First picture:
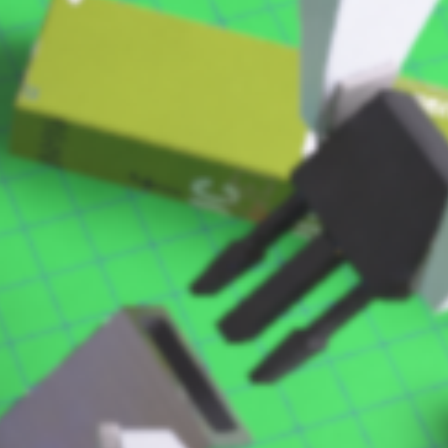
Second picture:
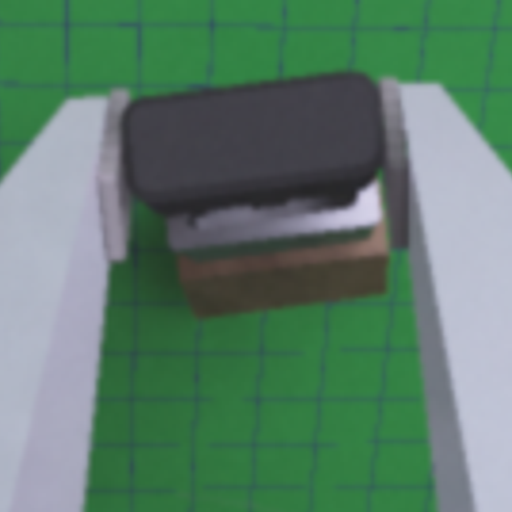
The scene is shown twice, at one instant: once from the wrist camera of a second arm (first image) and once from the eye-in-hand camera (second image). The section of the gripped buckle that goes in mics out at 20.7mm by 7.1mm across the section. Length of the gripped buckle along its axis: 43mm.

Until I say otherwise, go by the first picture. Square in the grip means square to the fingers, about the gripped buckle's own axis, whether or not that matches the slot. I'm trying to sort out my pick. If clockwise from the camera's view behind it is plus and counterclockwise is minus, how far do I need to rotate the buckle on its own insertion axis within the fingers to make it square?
5°
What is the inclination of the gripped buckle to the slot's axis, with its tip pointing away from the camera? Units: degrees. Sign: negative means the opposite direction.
0
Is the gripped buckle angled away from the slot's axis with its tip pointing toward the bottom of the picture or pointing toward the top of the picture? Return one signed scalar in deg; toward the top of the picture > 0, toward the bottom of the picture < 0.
0
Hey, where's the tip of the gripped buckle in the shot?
(230, 335)
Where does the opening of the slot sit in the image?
(188, 373)
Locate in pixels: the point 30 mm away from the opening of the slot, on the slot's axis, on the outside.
(330, 250)
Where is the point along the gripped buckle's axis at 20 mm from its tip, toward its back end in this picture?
(326, 253)
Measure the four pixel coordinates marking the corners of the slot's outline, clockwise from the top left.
(135, 315), (164, 315), (241, 431), (212, 434)
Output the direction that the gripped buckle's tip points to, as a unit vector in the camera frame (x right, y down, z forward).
[-0.63, 0.62, 0.47]
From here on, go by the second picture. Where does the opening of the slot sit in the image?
(269, 184)
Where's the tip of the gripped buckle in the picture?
(265, 178)
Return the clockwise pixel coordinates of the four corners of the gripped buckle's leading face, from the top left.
(185, 158), (338, 139), (346, 198), (191, 218)
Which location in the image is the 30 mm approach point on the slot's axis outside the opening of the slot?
(260, 158)
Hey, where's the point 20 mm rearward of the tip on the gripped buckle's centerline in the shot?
(260, 160)
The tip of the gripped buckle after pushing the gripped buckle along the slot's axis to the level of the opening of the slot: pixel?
(268, 185)
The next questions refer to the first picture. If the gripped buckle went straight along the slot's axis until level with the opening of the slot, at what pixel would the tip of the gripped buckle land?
(187, 372)
